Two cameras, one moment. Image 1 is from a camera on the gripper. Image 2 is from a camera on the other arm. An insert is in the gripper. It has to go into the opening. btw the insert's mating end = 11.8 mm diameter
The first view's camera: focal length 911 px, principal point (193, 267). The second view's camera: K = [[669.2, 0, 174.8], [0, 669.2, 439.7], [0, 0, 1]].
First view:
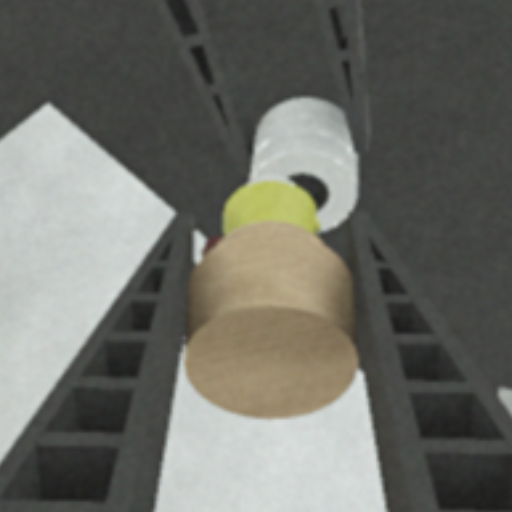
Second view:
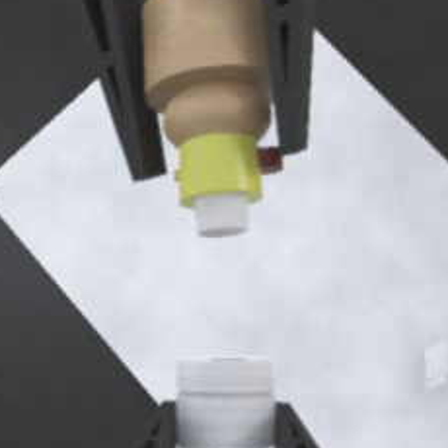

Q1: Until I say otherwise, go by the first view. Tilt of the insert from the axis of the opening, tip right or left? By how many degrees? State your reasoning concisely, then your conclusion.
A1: Tip at (270, 195)
30 mm back along its center line: (270, 297)
If it were straight, that would be at (259, 297)
The difference has a component of 10.7 px right
At about 5.42 px/mm, that's 10.7 / 5.42 = 2.0 mm
Its rear end leans asin(2.0 / 30) = 4° that way, so its tip points left
Final answer: Left, 4°
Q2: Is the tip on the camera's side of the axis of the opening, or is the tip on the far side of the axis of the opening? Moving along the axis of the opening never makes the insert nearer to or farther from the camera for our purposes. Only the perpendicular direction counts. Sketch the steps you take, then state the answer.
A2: The first view: tip at (270, 195), opening at (302, 194)
The second view: tip at (222, 232), opening at (226, 358)
Let g be the gap along the axis, d the offset away from the first view's camera, and s the offset to the right in the first view
s ≈ -7.2 mm
In the first view it looks 0.7 mm out along the axis: 0.63 g + 0.78 d + 0.02 s = 0.7
In the second view it looks 27.9 mm out along the axis: 1.0 g + 0.02 d + 0.01 s = 27.9
Solving: g = 28.4 mm, d = -21.9 mm
Final answer: Camera's side
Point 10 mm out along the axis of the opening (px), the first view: (300, 220)
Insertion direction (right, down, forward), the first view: [0.13, -0.68, 0.72]
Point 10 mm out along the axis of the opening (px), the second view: (226, 319)
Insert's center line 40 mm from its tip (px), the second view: (212, 43)
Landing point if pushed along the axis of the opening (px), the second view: (221, 360)
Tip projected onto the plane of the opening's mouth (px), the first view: (278, 118)
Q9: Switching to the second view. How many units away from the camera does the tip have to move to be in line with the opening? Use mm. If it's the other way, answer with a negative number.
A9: +22.9
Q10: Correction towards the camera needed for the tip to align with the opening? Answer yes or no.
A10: No
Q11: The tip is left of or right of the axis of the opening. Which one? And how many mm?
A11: Left, 1.2 mm
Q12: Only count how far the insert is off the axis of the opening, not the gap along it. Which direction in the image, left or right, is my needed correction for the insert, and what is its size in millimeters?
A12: Right, 1.2 mm
